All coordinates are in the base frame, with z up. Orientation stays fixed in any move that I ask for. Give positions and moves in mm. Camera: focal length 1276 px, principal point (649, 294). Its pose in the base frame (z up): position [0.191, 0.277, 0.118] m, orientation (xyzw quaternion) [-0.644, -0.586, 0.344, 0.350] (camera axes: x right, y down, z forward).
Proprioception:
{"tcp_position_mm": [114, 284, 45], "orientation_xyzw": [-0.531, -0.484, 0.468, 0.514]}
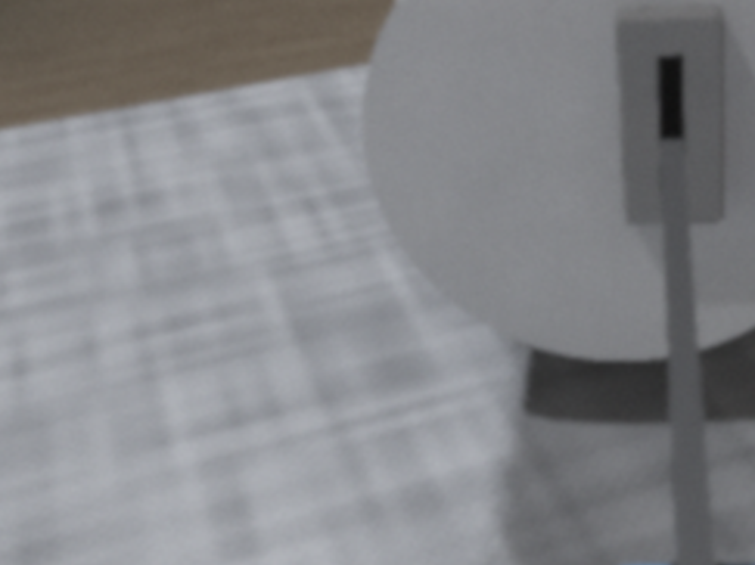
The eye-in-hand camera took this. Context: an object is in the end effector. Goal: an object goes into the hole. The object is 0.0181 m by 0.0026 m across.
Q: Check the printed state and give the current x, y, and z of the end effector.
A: [114, 284, 45]

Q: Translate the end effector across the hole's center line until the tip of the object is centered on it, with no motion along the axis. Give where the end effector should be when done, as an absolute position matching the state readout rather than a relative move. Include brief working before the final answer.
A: Now at [114, 284, 45]
Move by [0, 0, 2]
x: 114 + 0 = 114
y: 284 + 0 = 284
z: 45 + 2 = 47
Answer: [114, 284, 47]
